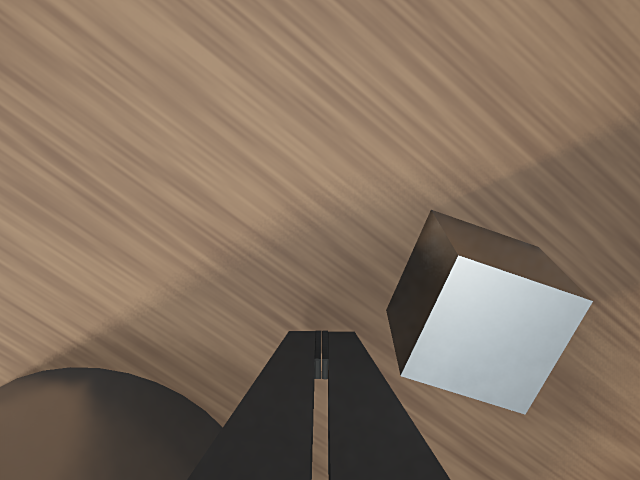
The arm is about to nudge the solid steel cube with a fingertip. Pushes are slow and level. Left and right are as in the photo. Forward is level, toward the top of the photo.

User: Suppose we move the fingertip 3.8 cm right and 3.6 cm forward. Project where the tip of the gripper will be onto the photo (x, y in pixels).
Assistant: (465, 219)

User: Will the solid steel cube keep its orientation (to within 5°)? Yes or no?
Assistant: No
